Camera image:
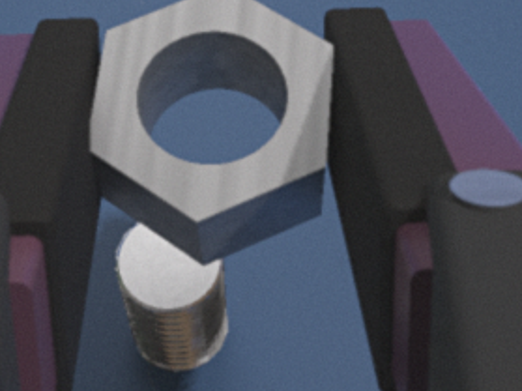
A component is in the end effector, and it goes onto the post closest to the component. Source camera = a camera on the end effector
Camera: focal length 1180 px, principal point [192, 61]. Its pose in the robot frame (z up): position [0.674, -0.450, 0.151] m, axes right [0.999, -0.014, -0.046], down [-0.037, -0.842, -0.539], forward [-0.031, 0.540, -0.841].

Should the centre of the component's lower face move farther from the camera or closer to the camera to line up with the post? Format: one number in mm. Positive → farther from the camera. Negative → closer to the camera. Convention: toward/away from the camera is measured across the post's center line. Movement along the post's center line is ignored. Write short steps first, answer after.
Leading end at [217, 150], post at [169, 260]
Gap along the axis ≈ 24.8 mm
Pushed straight on, it lands at [223, 260]
Its miss has a component of 6.3 px closer to the camera
Scale that way ≈ 8.68 px/mm
Offset = 6.3 / 8.68 = 0.7 mm
Answer: 0.7
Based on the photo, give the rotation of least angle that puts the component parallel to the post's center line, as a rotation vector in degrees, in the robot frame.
[-2, 1, 0]
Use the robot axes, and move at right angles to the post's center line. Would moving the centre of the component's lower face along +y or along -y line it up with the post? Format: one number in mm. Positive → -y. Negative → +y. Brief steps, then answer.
Move right ≈ -5.8 mm, along [1.00, 0.08, 0.00]
Move farther from the camera ≈ 0.7 mm, along [-0.08, 1.00, 0.00]
y: -5.8 × 0.08 + 0.7 × 1.0 = 0.2 mm
Answer: -0.2
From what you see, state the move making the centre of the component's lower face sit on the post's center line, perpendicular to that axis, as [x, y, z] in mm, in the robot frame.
[-5.8, 0.2, 0.0]
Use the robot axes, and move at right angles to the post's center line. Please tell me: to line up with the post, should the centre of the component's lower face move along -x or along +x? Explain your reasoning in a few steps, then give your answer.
Move right ≈ -5.8 mm, along [1.00, 0.08, 0.00]
Move farther from the camera ≈ 0.7 mm, along [-0.08, 1.00, 0.00]
x: -5.8 × 1.0 + 0.7 × -0.08 = -5.9 mm
Answer: -x
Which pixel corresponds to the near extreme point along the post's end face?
[174, 311]
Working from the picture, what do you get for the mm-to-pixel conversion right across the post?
9.3
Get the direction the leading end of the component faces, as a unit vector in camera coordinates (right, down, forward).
[0.06, 0.50, 0.86]
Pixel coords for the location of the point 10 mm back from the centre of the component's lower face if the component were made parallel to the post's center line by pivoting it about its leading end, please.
[213, 92]
